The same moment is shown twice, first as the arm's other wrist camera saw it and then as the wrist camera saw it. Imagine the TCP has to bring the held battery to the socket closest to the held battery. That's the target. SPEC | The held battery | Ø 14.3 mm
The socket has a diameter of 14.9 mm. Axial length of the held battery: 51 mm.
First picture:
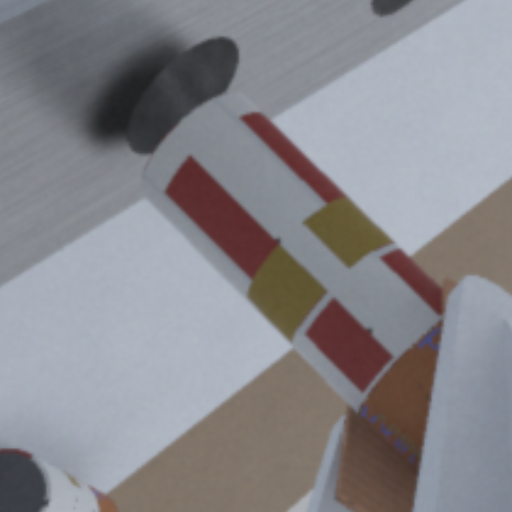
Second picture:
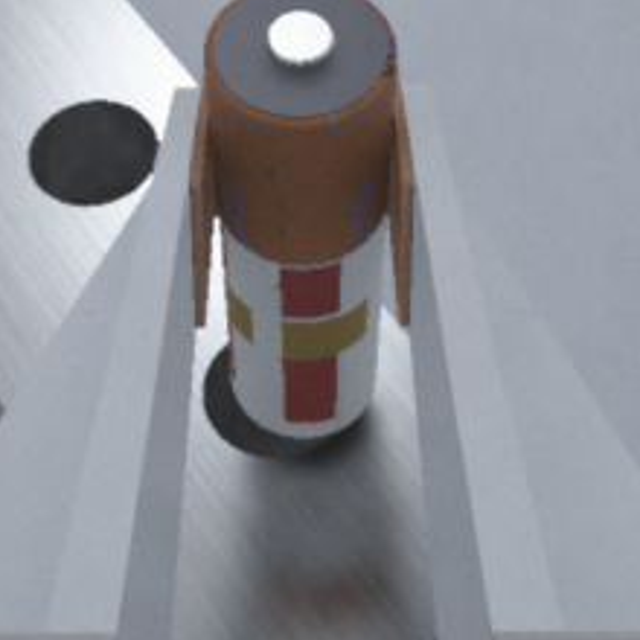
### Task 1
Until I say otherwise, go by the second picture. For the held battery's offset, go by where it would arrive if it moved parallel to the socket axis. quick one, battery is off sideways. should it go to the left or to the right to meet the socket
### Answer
to the left
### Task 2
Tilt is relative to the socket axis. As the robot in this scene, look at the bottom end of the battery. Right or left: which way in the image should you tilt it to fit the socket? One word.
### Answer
right
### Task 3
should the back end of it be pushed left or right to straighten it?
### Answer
left
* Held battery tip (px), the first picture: [193, 144]
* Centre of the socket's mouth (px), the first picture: [184, 97]
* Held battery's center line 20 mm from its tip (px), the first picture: [331, 282]
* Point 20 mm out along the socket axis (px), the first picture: [325, 230]
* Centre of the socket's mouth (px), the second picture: [275, 389]
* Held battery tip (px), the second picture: [304, 373]
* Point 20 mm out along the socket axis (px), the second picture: [265, 287]
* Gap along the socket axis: 4 mm
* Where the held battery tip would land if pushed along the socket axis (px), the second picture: [305, 391]
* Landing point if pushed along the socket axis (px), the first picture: [167, 120]
